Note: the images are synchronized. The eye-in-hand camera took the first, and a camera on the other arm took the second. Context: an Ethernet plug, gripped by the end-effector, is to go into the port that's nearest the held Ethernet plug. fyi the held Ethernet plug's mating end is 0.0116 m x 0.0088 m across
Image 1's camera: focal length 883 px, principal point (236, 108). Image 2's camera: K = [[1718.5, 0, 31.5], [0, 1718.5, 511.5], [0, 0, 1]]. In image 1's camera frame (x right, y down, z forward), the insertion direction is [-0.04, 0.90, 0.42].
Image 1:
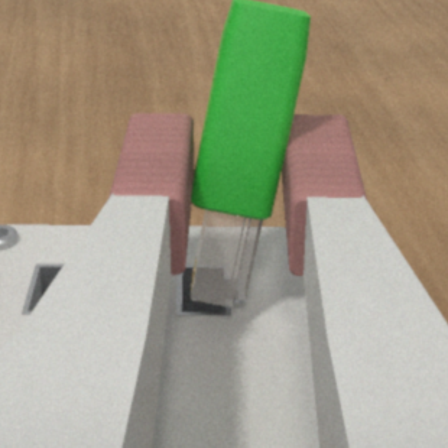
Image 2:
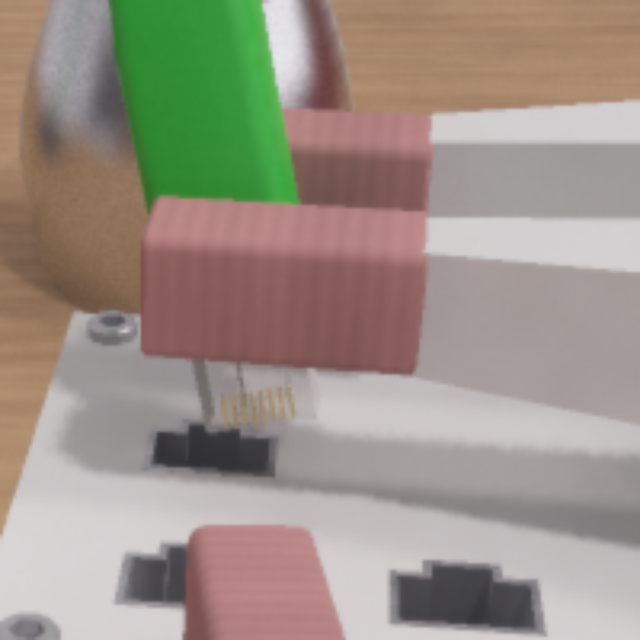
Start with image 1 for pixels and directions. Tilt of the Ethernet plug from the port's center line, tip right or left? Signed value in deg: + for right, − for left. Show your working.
Tip at (211, 289)
30 mm back along its center line: (249, 111)
If it were straight, that would be at (216, 123)
The difference has a component of 33.2 px right
At about 6.61 px/mm, that's 33.2 / 6.61 = 5.0 mm
Its top leans asin(5.0 / 30) = 10° that way, so its tip points left
So: -10
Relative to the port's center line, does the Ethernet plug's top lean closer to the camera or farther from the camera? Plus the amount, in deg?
14° farther
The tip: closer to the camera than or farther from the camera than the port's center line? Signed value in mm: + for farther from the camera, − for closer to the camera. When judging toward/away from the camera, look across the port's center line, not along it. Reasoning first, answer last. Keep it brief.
Image 1: tip at (211, 289), port at (203, 289)
Image 2: tip at (264, 416), port at (210, 452)
Let g be the gap along the axis, d the offset away from image 1's camera, and s the offset to the right in image 1
s ≈ 1.3 mm
In image 1 it looks 0.0 mm out along the axis: 0.8 g + 0.6 d = 0.0
In image 2 it looks 5.6 mm across the axis (right is positive): -1.0 d + 0.08 s = 5.6
Solving: g = 4.1 mm, d = -5.5 mm
So: -5.5
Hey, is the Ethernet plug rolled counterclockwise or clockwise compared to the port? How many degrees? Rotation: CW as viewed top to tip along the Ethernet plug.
3° clockwise
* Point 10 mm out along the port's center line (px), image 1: (204, 239)
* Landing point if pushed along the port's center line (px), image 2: (263, 449)
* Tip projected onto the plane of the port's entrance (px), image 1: (211, 309)
